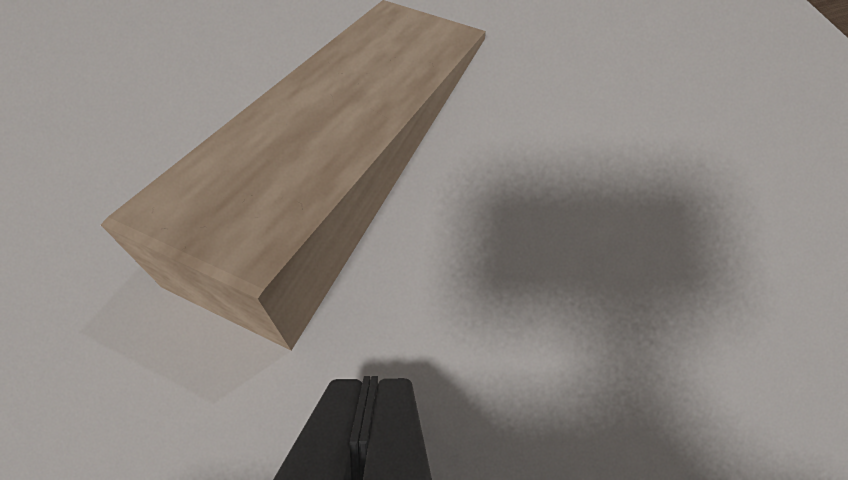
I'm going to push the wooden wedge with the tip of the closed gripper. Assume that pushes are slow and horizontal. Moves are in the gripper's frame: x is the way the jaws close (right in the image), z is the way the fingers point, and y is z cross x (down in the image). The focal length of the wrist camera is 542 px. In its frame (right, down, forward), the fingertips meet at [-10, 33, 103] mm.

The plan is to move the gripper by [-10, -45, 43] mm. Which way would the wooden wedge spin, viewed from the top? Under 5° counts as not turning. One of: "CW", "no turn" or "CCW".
no turn

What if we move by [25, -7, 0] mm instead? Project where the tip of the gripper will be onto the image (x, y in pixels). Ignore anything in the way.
[502, 373]
